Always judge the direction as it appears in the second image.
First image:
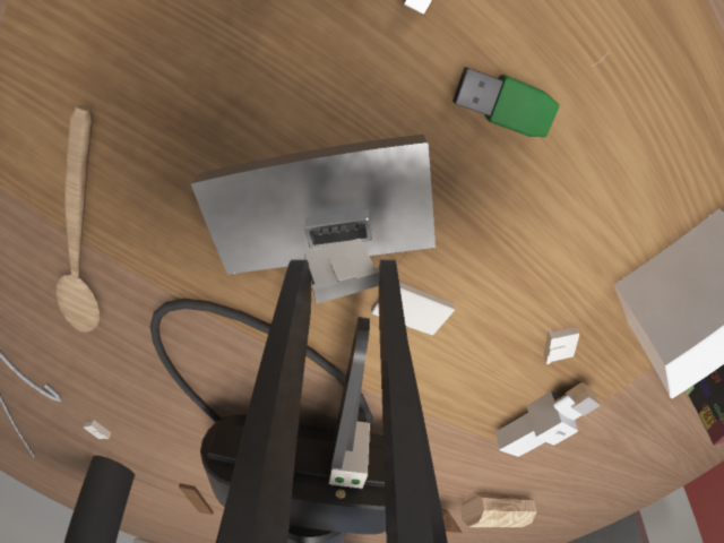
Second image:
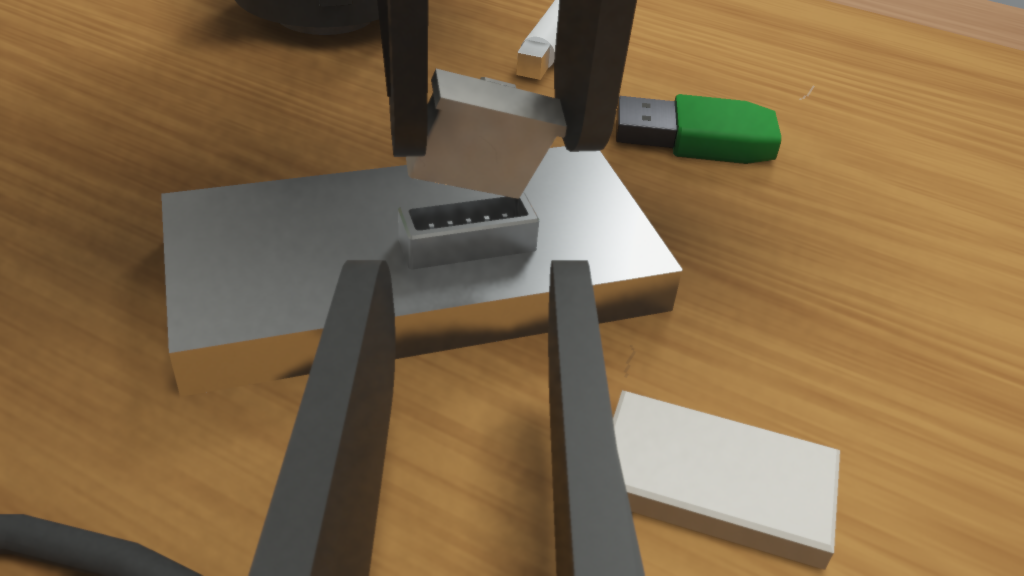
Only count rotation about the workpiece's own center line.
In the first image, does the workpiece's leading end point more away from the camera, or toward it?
Away
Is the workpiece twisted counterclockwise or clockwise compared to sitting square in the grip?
Counterclockwise
